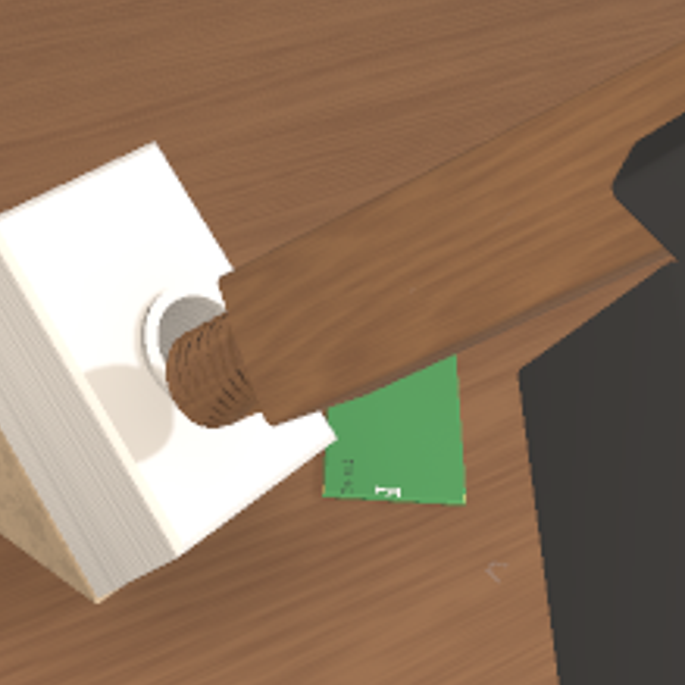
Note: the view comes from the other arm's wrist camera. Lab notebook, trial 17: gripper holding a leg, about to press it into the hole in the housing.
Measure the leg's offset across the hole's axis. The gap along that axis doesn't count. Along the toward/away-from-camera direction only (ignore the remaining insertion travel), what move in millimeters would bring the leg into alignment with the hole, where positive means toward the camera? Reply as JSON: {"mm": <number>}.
{"mm": -9.4}
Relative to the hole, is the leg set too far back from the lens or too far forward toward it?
Too far forward toward the lens, 9.4 mm.
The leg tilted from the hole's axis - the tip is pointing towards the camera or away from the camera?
towards
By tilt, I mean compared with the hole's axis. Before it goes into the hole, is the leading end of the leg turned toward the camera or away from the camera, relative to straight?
toward
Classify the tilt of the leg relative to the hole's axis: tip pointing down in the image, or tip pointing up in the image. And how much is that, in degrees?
up, 5°
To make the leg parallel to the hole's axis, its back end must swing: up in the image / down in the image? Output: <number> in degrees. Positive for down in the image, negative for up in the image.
-5
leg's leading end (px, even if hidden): (204, 380)
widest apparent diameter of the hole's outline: 103 px
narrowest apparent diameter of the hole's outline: 83 px
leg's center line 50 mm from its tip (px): (419, 276)
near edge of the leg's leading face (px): (174, 401)
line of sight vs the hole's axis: 36°
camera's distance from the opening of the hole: 26.8 cm
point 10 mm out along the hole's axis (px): (233, 322)
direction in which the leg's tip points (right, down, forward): [-0.63, 0.44, 0.64]
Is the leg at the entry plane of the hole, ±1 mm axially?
no
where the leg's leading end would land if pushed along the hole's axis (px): (178, 396)
